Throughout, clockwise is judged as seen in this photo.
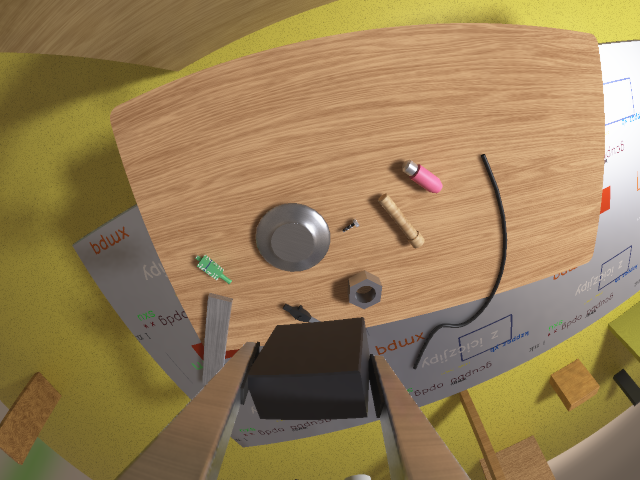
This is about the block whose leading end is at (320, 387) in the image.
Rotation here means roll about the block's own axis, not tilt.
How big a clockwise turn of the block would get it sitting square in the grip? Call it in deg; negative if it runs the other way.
-9
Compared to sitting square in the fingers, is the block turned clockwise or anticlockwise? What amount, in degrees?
9° clockwise
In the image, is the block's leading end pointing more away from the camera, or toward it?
away
